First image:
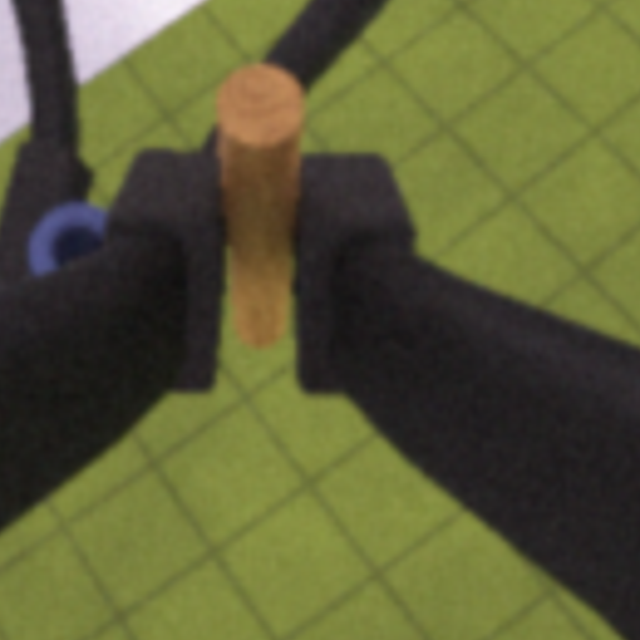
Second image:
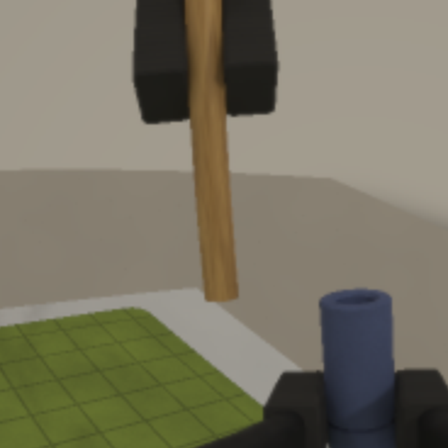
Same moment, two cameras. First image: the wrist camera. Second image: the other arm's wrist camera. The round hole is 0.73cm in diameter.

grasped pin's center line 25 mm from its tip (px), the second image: (210, 165)
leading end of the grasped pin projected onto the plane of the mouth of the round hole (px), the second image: (222, 298)
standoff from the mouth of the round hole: 0.0 cm
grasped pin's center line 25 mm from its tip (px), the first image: (260, 269)
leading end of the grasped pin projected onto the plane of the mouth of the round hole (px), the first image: (260, 323)
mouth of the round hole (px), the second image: (355, 297)
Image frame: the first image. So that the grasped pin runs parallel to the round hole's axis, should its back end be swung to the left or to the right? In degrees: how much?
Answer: 0 degrees
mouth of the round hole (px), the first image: (77, 250)
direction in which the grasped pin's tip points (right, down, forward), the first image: [-0.03, 0.43, 0.90]
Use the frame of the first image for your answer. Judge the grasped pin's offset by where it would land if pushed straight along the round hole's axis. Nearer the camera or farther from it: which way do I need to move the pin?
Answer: Farther from it.
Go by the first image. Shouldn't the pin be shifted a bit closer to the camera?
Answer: No
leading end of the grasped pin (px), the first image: (260, 323)
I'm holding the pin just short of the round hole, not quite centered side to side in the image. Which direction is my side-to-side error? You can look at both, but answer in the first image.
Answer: Rightward.
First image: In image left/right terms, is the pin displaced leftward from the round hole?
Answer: No
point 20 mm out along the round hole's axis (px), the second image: (350, 186)
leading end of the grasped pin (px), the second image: (222, 297)
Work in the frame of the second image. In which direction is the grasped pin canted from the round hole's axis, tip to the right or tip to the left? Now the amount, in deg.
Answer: 0 degrees
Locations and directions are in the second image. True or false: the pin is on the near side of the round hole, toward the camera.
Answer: False
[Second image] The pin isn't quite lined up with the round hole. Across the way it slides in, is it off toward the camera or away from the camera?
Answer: away
